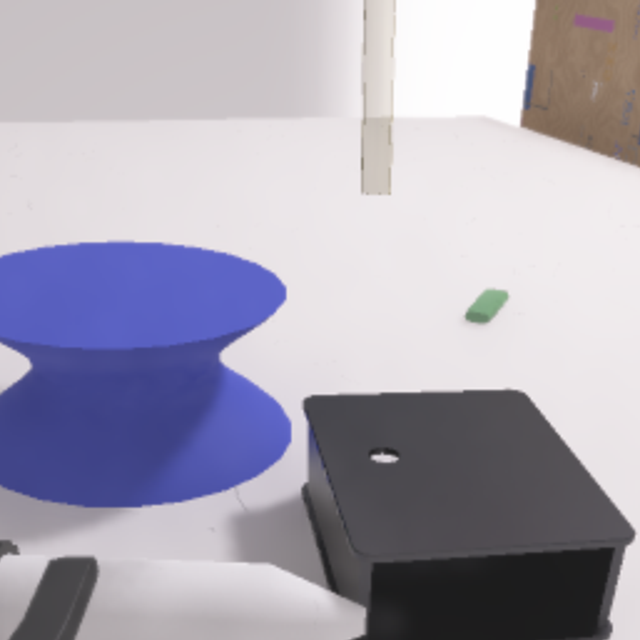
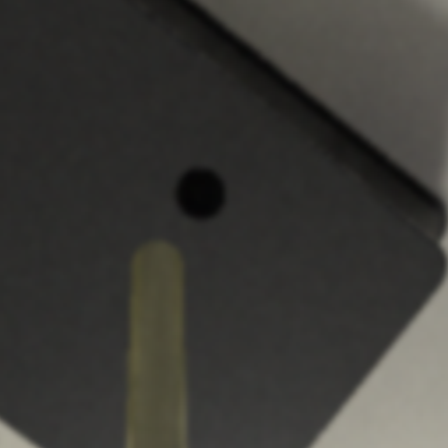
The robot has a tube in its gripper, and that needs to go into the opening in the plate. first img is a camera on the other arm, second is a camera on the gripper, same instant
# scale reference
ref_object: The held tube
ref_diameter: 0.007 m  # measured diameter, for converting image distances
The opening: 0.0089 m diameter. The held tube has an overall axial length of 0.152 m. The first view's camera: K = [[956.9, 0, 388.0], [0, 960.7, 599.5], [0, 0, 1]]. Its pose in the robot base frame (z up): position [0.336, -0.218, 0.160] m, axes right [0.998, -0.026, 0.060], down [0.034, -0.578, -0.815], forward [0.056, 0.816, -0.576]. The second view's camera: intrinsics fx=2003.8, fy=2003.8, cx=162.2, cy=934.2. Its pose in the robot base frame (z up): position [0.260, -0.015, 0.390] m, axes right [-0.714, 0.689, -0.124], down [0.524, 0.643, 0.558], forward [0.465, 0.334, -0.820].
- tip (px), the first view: [375, 193]
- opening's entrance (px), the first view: [384, 454]
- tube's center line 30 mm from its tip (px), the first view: [379, 44]
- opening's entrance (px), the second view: [200, 193]
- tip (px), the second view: [157, 266]
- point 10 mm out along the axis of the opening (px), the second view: [194, 209]
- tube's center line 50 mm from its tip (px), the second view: [156, 424]
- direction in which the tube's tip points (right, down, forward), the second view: [0.00, -0.64, 0.77]
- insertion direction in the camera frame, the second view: [0.12, -0.56, 0.82]
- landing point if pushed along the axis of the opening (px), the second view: [209, 149]
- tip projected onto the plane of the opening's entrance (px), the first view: [362, 460]

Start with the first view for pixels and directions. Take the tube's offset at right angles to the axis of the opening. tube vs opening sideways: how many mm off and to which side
5.9 mm, left

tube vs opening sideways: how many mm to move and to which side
5.9 mm, right

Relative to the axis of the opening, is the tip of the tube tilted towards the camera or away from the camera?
towards

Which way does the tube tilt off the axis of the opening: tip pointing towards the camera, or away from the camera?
towards

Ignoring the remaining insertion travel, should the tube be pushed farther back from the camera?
Yes.

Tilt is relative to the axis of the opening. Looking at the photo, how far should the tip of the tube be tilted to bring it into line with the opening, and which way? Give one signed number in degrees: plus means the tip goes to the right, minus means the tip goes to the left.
-2°

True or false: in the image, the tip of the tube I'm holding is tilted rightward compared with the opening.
True

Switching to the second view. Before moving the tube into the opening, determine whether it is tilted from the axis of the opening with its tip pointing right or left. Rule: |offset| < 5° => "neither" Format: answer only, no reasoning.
left

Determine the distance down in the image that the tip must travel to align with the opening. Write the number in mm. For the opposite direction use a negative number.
7.3

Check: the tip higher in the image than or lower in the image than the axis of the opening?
higher
